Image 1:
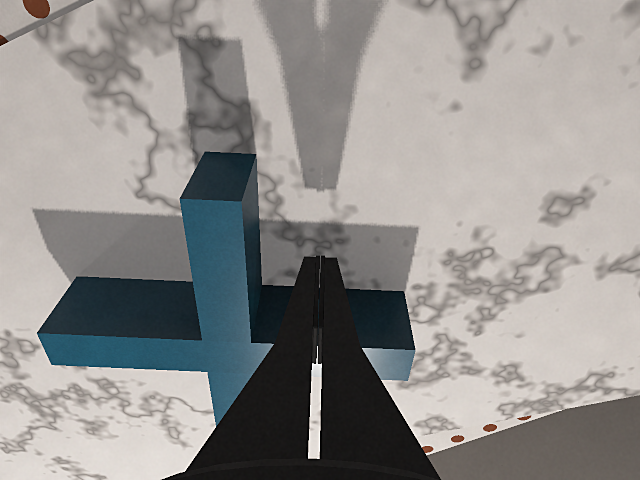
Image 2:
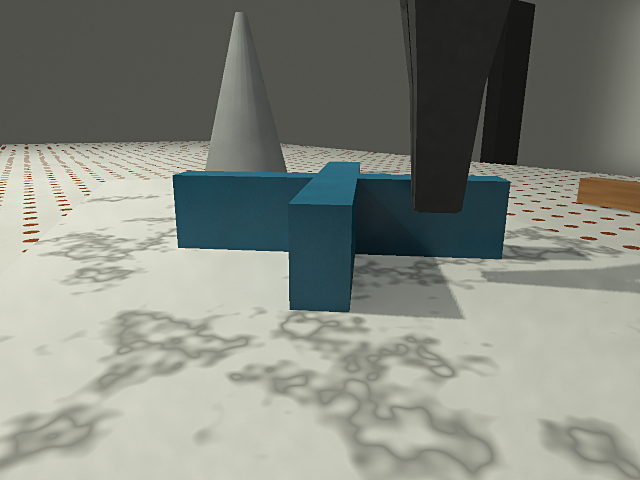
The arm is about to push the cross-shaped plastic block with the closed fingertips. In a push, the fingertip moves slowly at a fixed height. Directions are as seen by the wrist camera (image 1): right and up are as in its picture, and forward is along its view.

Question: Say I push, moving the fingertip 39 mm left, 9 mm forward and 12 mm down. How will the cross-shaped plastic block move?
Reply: It slides, and turns counterclockwise by about 15° (seen from above).

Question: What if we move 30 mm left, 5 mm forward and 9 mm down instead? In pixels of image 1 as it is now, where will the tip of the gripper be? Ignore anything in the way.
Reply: [231, 298]
